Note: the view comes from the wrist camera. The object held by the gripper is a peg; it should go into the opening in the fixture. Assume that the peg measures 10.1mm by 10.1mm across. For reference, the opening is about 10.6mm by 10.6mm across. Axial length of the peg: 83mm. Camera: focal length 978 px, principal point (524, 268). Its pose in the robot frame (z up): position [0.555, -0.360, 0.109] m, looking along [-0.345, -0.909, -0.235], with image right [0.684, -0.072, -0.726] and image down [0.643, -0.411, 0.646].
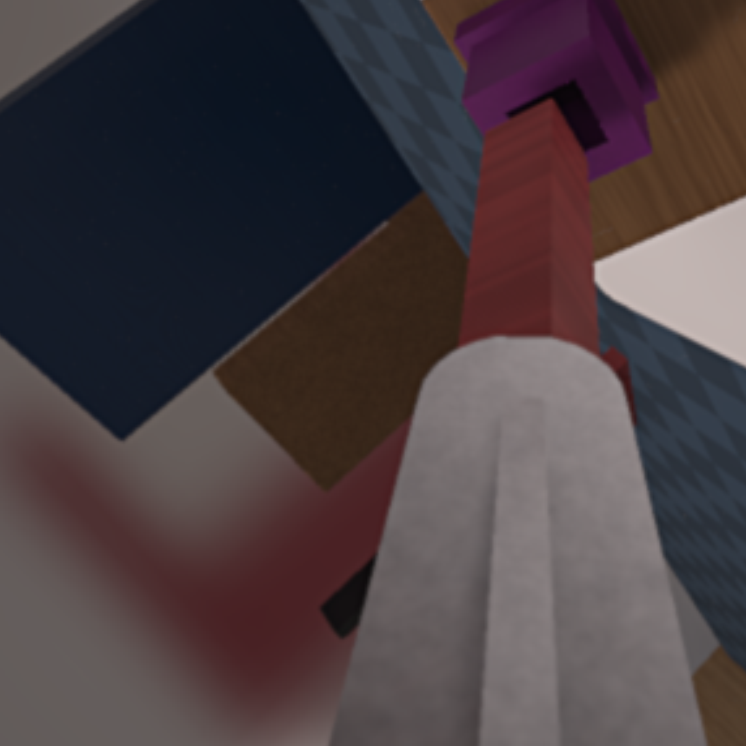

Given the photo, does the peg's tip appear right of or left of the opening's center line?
Left
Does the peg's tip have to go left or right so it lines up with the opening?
Right
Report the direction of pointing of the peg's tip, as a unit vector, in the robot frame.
[-0.63, -0.52, -0.58]
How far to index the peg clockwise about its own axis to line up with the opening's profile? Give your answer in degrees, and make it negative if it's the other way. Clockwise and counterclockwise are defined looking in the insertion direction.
0
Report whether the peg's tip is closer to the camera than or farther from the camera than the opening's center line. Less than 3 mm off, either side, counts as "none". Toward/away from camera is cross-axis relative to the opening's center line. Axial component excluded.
none
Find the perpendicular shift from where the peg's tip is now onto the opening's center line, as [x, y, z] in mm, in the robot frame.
[2.1, -0.2, -2.1]
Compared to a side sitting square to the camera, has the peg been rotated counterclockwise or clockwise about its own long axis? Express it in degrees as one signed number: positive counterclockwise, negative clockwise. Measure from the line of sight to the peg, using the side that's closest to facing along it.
30
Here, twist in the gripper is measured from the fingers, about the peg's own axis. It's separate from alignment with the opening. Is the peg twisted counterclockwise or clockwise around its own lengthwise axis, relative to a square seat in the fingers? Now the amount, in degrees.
Counterclockwise, 30 deg
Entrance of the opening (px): (558, 127)
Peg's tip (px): (536, 145)
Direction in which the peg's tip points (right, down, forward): [0.02, -0.57, 0.82]
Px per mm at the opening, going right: 7.2
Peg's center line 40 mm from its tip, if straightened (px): (530, 329)
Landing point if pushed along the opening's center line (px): (537, 127)
